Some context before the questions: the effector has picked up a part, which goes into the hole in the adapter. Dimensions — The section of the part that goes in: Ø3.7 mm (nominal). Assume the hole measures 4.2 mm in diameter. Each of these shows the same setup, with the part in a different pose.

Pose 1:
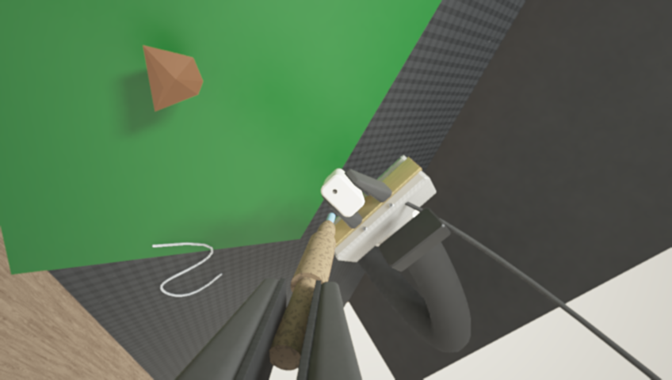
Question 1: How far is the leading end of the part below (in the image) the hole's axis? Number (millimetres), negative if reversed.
3.1

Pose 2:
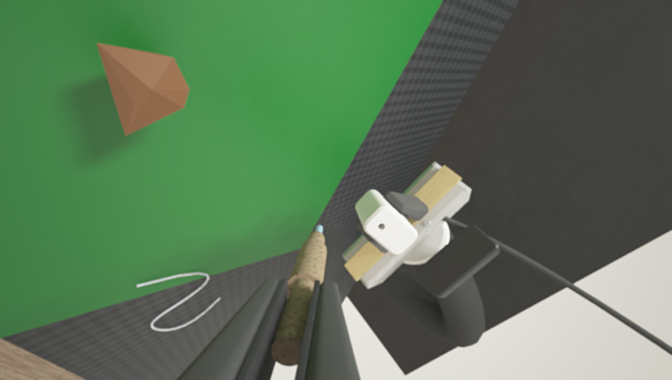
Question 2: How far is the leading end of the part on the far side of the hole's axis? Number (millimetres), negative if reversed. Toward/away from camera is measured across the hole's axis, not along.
-10.2

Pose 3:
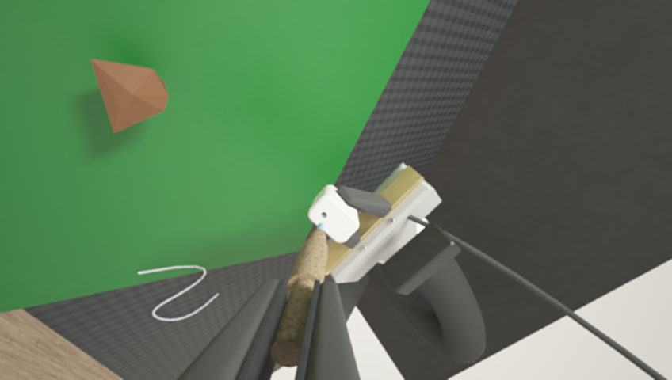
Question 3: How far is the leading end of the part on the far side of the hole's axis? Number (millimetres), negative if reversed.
0.0

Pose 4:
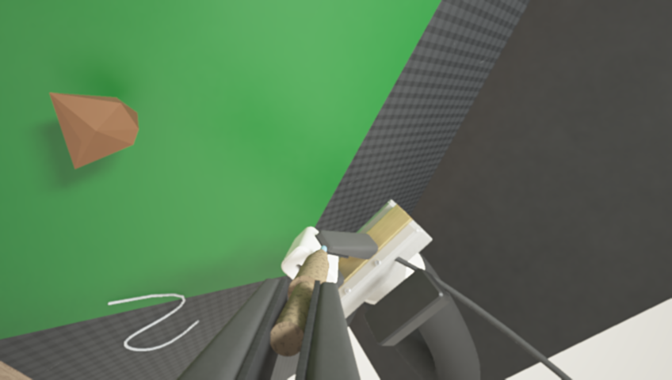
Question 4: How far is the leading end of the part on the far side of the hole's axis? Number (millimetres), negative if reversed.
-14.6

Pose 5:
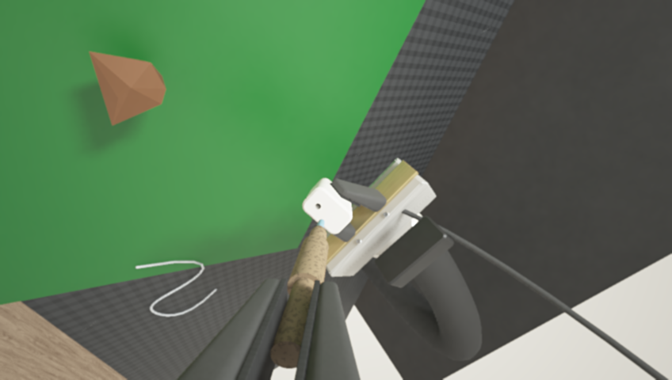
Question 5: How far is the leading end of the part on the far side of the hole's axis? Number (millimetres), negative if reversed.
0.9

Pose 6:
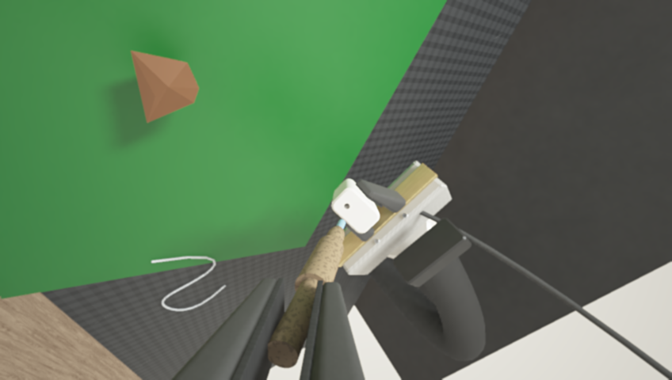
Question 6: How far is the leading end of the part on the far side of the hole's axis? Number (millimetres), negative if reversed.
0.8

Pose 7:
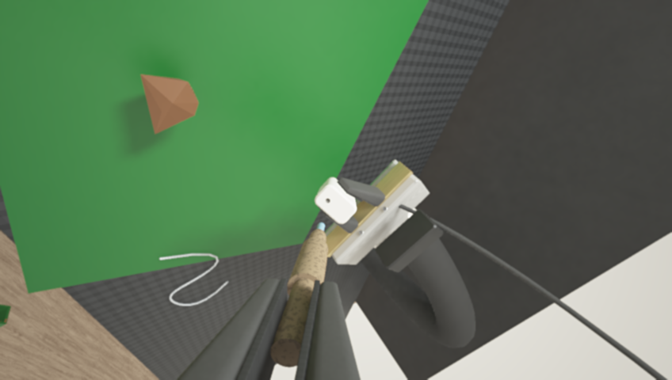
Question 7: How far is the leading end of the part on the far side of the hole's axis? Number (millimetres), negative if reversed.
0.1

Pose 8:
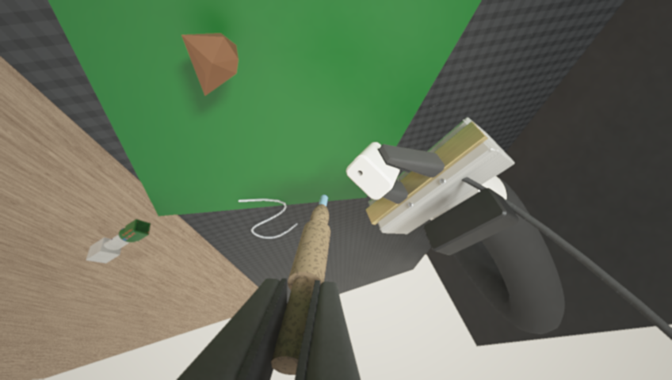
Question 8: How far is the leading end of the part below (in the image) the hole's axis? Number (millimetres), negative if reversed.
-1.1
